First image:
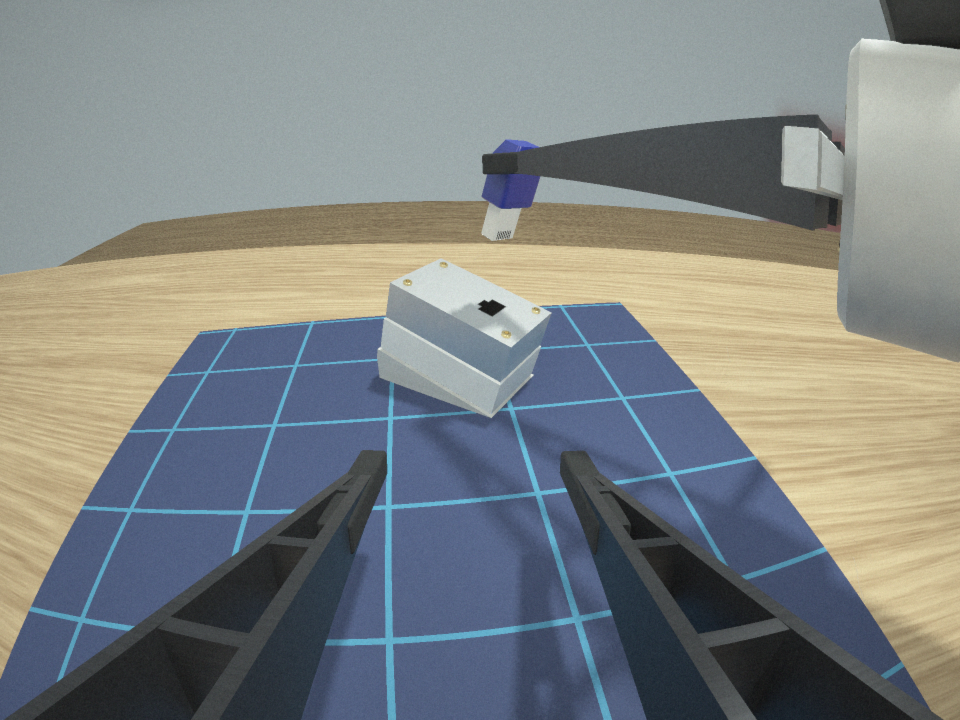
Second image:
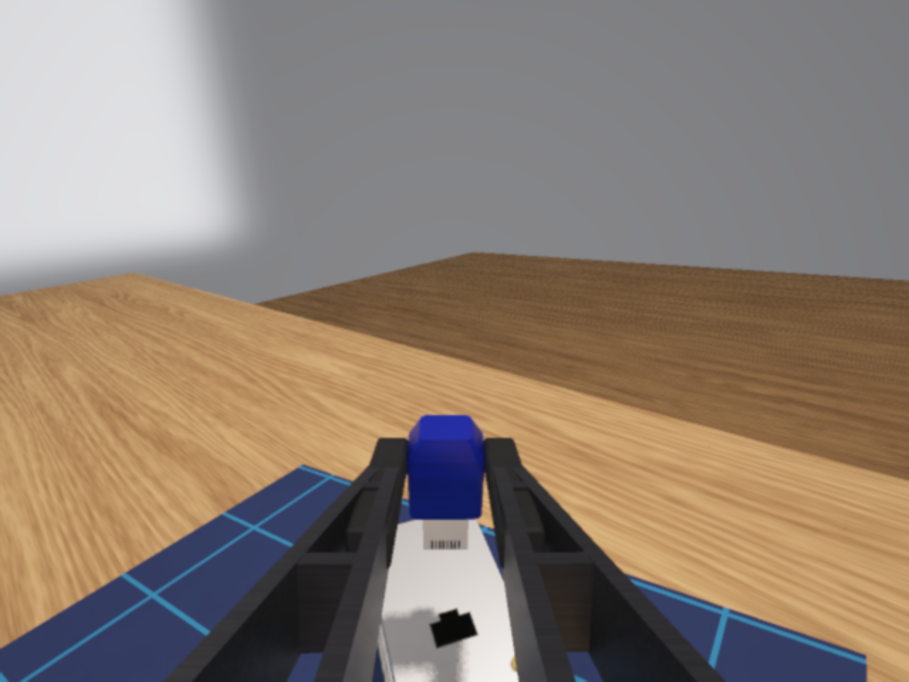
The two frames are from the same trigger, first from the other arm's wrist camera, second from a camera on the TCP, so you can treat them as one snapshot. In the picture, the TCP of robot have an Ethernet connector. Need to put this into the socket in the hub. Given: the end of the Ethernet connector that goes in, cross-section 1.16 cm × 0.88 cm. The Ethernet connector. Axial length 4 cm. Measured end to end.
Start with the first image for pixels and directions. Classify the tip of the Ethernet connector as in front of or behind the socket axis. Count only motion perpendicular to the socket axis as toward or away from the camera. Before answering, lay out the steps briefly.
The first image: tip at [496, 236], socket at [492, 307]
The second image: tip at [445, 539], socket at [453, 629]
Let g be the gap along the axis, d the offset away from the first image's camera, and s the offset to the right in the first image
s ≈ -5.6 mm
In the first image it looks 28.5 mm out along the axis: 0.86 g + 0.5 d + 0.01 s = 28.5
In the second image it looks -1.7 mm across the axis (right is positive): 0.76 d + 0.65 s = -1.7
Solving: g = 31.7 mm, d = 2.6 mm
Final answer: behind
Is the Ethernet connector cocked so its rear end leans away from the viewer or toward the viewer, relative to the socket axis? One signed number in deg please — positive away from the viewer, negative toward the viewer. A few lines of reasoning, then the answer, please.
Tip at [496, 236]
30 mm back along its center line: [516, 166]
If it were straight, that would be at [514, 166]
The difference has a component of 0.1 px away from the viewer
At about 0.61 px/mm, that's 0.1 / 0.61 = 0.2 mm
Its rear end leans asin(0.2 / 30) = 0° that way
Final answer: 0
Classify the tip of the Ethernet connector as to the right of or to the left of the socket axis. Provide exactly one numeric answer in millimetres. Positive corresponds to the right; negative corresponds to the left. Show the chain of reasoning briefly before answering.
Tip at [496, 236], socket at [492, 307]
Gap along the axis ≈ 31.6 mm
Pushed straight in, it lands at [480, 301]
Its miss has a component of 12.9 px to the left
Scale that way ≈ 2.32 px/mm
Offset = 12.9 / 2.32 = 5.6 mm
Final answer: -5.6
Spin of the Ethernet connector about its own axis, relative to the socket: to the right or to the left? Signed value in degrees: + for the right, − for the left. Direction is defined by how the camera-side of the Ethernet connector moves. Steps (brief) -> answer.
Across its tip, its midline runs from [489, 231] to [504, 241]
Matched to the socket, that would run from [487, 232] to [506, 240]
So it's rolled about 17° to the left
Final answer: -17
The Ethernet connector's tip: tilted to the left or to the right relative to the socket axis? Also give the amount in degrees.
left, 1°
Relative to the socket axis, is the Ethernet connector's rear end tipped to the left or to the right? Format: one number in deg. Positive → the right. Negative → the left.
1
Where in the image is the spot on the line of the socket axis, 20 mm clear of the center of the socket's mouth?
[503, 267]
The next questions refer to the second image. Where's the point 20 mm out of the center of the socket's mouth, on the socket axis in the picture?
[452, 586]
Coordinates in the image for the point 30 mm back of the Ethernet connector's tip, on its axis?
[445, 457]
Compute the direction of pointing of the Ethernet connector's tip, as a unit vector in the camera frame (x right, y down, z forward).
[-0.01, 0.85, 0.52]
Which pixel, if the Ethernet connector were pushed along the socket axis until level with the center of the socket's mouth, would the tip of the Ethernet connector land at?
[447, 610]
